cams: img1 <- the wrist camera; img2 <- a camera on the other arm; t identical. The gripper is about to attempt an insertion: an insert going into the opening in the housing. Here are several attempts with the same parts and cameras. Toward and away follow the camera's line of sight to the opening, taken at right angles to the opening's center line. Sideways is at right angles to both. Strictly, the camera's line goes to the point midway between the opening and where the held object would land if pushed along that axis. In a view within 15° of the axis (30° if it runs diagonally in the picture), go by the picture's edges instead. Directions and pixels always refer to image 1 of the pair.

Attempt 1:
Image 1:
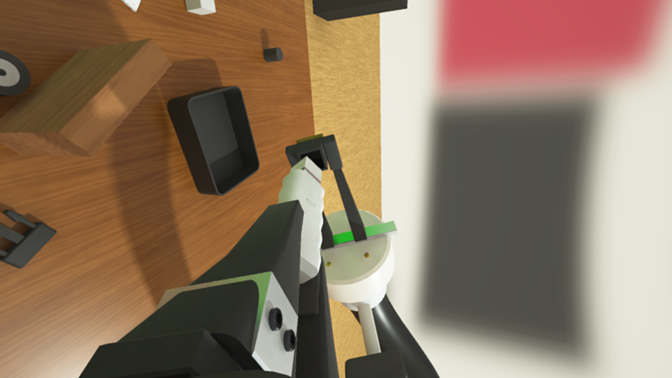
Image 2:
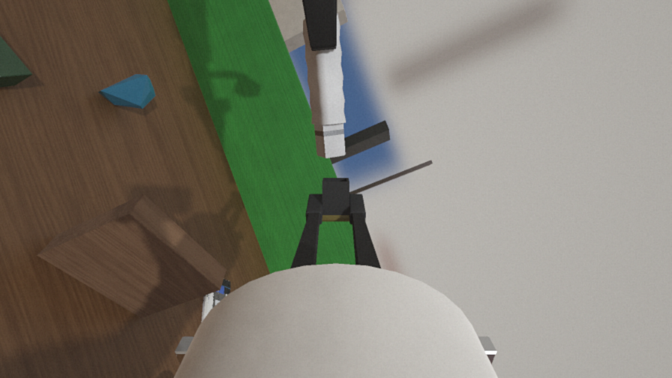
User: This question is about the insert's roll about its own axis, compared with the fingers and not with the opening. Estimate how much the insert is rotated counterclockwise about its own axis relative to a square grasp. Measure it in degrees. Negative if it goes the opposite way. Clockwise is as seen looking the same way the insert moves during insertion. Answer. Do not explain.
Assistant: 26
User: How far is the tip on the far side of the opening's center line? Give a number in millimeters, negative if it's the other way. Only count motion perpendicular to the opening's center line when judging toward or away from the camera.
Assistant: -1
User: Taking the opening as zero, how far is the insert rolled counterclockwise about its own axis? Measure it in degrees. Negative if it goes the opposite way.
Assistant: 26
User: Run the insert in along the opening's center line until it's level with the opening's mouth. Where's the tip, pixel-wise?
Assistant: (307, 159)

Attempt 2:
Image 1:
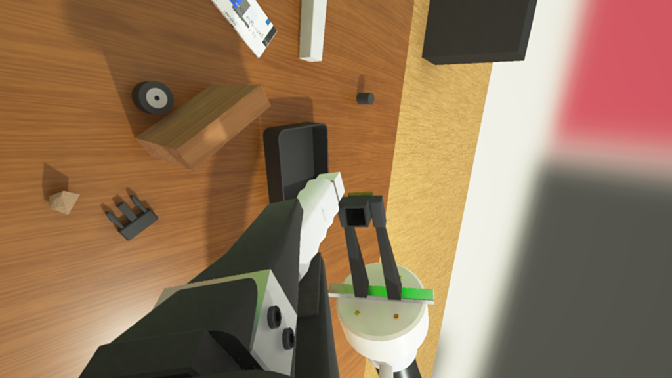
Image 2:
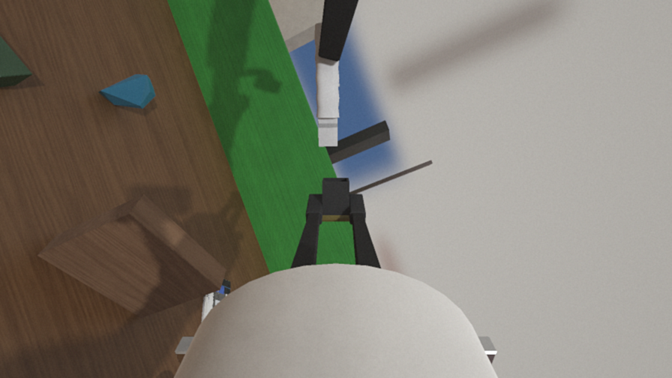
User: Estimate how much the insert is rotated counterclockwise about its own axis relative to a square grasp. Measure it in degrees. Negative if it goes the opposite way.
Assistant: 2
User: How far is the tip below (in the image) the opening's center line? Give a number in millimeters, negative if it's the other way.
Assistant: -31
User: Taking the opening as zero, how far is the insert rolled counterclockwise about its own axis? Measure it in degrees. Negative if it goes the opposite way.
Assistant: 3
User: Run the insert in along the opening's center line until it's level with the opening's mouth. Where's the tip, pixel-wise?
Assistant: (340, 172)

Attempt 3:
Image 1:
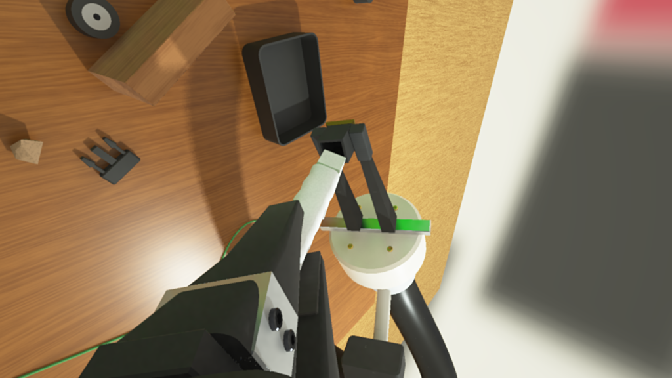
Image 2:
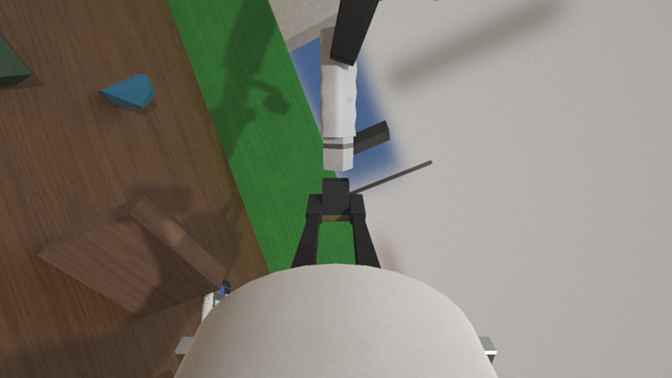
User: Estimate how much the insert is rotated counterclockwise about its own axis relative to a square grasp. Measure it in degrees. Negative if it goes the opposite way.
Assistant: -30
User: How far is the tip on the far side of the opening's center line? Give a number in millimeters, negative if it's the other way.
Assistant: 1
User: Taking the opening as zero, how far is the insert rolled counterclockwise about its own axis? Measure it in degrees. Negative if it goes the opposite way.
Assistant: -29
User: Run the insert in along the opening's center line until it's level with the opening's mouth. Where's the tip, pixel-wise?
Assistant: (336, 155)

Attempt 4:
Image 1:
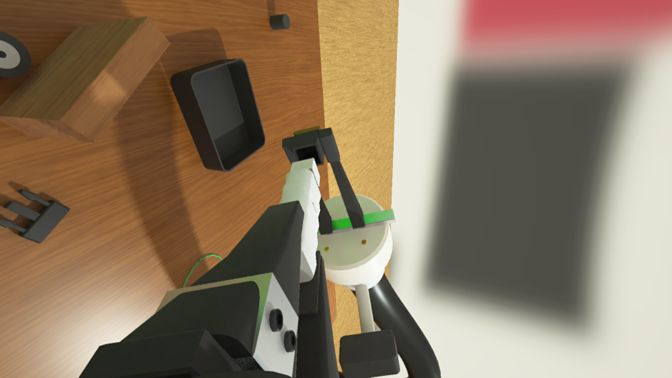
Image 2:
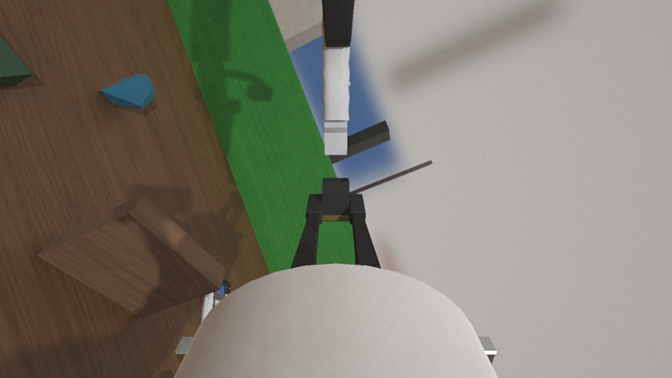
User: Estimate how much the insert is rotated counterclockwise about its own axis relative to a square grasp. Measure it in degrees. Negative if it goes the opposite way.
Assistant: 0
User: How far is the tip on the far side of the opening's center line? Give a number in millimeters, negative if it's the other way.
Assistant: 0
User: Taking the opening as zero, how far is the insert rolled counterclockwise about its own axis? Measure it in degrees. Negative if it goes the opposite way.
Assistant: 0
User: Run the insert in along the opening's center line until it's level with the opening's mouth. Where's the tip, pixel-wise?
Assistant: (308, 156)

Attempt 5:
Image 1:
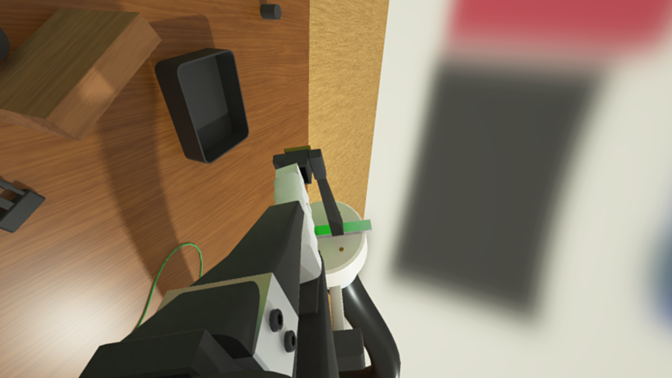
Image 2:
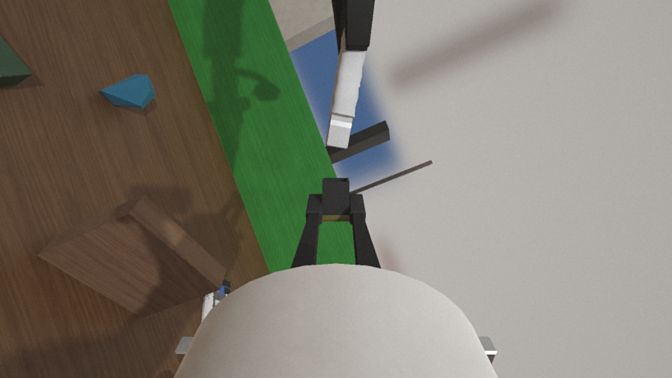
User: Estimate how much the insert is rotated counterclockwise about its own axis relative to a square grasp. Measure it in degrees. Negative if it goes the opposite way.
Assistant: 0
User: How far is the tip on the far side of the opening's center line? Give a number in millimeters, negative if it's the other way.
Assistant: -13
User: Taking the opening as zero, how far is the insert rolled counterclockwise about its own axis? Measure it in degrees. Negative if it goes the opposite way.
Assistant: 6
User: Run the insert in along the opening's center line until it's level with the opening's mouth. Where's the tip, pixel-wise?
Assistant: (292, 158)
